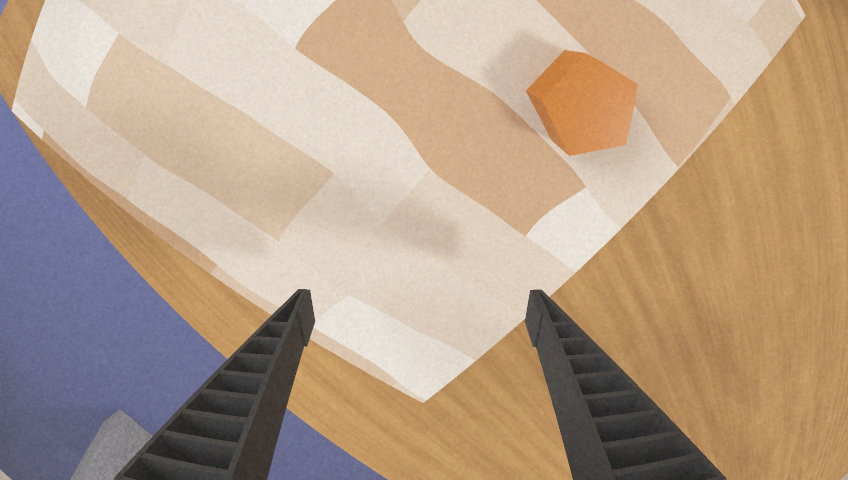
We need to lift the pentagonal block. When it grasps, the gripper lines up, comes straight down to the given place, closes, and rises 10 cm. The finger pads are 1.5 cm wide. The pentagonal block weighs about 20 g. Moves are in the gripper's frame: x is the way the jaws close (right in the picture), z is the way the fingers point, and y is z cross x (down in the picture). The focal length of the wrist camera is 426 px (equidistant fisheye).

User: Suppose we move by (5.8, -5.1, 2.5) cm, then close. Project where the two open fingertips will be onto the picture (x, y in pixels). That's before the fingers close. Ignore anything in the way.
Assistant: (463, 158) and (655, 166)

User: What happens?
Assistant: It slips out as the fingers close.

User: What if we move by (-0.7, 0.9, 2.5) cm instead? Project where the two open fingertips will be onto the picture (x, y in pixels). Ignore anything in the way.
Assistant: (311, 289) and (496, 290)

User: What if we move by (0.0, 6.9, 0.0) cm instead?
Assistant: (334, 419) and (505, 419)

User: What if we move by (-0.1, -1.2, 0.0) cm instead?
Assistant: (305, 279) and (527, 280)
